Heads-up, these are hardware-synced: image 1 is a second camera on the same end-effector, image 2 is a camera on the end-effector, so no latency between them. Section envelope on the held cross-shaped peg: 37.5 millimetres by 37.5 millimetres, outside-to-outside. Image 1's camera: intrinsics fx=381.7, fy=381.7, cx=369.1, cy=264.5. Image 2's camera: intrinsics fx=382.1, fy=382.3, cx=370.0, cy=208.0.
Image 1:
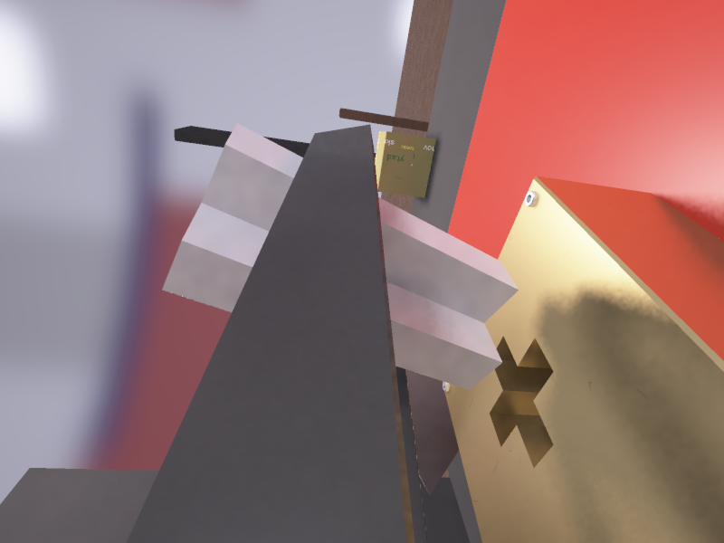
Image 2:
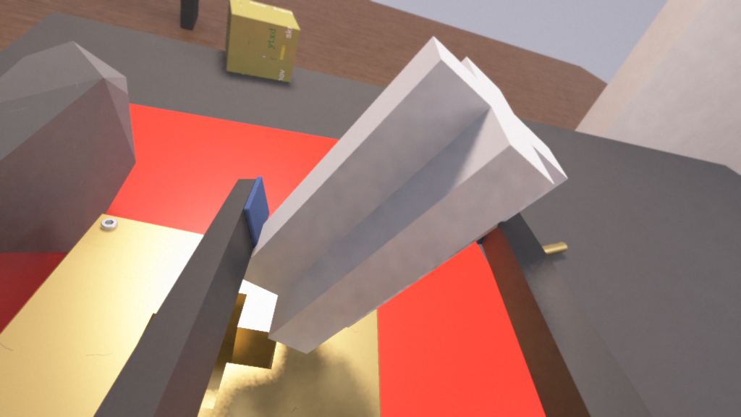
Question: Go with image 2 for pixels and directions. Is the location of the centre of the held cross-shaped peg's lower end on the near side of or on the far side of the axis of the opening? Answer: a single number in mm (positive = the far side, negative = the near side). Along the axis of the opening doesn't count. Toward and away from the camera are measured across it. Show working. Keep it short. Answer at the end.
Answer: Image 2: leading end at (298, 286), opening at (211, 340)
Image 1: leading end at (463, 321), opening at (517, 395)
Let g be the gap along the axis, d the offset away from image 2's camera, and s the offset to the right in image 2
s ≈ 21.2 mm
In image 2 it looks 14.6 mm out along the axis: 0.51 g + 0.85 d - 0.14 s = 14.6
In image 1 it looks 13.1 mm out along the axis: 0.87 g + 0.31 d - 0.39 s = 13.1
Solving: g = 21.9 mm, d = 7.5 mm
=> 7.5
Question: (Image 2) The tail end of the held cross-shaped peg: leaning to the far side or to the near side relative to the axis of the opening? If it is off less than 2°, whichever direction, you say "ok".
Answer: near side
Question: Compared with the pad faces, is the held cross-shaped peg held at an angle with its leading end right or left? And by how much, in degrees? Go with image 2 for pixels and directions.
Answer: left, 40°
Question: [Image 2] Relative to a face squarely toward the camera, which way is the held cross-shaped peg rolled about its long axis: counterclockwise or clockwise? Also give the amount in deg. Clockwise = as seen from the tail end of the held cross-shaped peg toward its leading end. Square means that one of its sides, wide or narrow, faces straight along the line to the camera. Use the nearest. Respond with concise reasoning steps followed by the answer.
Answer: Across its leading end, its midline runs from (240, 258) to (349, 311)
Square to the camera, that would run from (257, 238) to (340, 336)
So it's rolled about 31° counterclockwise
=> counterclockwise, 31°
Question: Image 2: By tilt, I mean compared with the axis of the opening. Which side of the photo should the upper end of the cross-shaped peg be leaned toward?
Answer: The left.
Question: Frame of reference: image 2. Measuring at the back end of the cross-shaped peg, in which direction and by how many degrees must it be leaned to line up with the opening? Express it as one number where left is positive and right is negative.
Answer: +22°
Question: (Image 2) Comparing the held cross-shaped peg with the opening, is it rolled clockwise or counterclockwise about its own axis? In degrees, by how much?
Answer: 0°
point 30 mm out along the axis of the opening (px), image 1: (422, 389)
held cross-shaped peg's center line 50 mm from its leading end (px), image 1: (301, 253)
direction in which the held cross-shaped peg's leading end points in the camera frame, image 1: [0.84, 0.37, 0.39]
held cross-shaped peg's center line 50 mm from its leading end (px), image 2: (420, 182)
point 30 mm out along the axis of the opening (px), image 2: (218, 276)
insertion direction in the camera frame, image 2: [-0.31, 0.75, 0.59]
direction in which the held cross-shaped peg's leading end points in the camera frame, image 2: [-0.64, 0.57, 0.51]
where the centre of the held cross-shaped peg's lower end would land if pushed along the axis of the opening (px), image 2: (285, 328)
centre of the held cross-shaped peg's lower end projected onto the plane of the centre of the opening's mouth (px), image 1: (534, 327)
